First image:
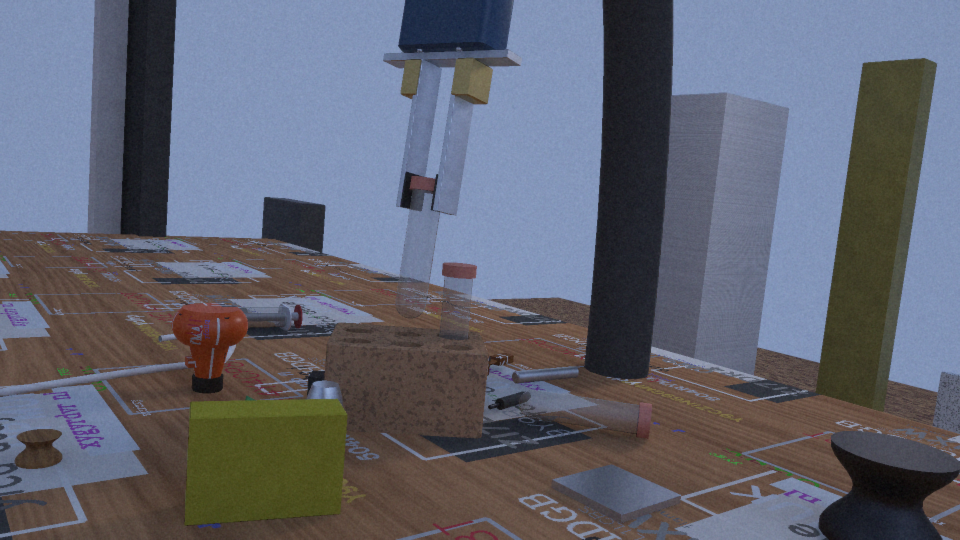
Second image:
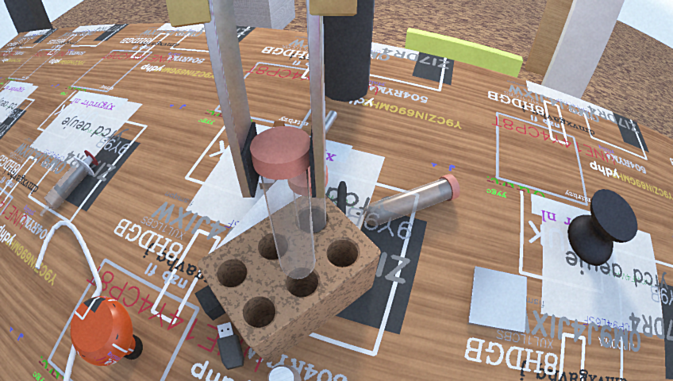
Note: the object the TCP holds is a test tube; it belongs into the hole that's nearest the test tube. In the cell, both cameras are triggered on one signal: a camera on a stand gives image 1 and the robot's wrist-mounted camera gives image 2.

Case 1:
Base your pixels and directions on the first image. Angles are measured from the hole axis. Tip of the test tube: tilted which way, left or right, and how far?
4° to the left

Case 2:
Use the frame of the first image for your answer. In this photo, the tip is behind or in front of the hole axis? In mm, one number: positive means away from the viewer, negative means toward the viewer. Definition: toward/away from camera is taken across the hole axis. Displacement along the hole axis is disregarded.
0.0

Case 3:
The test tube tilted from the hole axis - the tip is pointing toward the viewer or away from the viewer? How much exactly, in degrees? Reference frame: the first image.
toward, 5 deg

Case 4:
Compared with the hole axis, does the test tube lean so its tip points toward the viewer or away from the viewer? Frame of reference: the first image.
toward
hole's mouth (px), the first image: (406, 343)
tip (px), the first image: (408, 318)
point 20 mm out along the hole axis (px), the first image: (408, 315)
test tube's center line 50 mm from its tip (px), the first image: (419, 248)
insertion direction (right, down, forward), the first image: [-0.09, 0.99, 0.11]
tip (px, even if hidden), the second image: (299, 270)
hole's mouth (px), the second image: (301, 281)
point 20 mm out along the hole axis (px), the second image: (298, 268)
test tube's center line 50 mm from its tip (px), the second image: (291, 219)
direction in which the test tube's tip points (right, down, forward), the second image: [0.00, 0.70, 0.71]
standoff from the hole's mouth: 18.1 mm
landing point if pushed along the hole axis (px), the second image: (301, 281)
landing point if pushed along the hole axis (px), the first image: (406, 343)

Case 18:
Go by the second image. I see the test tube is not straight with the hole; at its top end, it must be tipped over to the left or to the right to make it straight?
It must be tipped to the left.

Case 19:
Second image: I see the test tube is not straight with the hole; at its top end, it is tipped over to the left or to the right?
It is tipped to the right.
